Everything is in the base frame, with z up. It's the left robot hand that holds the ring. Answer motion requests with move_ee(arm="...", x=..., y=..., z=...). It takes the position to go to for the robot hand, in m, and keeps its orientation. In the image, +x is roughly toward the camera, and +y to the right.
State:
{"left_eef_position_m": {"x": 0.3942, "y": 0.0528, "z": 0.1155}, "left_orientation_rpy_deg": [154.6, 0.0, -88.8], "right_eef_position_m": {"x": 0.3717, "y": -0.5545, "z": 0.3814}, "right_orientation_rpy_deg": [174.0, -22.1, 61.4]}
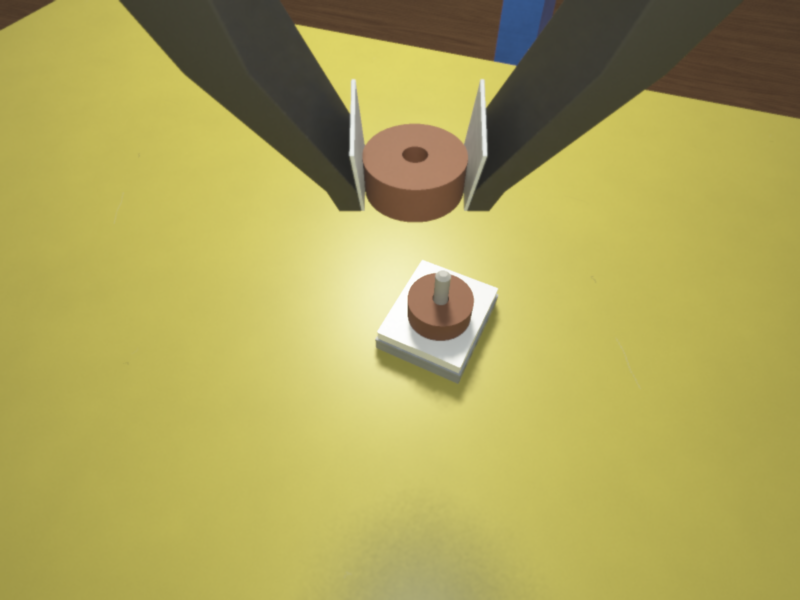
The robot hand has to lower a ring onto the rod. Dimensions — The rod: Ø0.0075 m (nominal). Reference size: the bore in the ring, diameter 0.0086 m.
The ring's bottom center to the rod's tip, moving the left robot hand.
move_ee(arm="left", x=0.3787, y=0.0682, z=0.0503)
